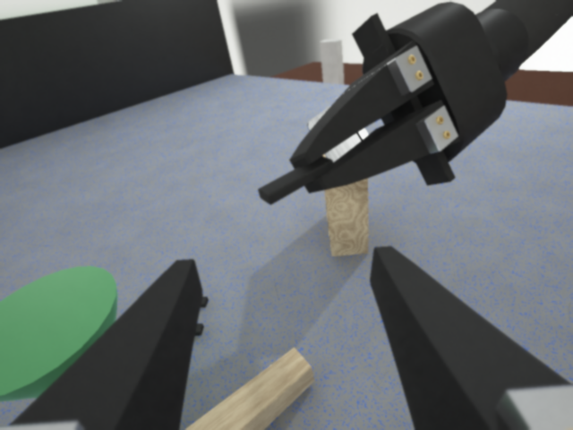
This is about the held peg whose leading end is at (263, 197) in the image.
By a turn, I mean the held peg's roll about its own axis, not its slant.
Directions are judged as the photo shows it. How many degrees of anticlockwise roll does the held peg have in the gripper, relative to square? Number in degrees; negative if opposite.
-29

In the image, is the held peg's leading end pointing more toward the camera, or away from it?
Toward

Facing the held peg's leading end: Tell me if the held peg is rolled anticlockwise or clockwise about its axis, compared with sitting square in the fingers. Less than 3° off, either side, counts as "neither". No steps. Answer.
Clockwise
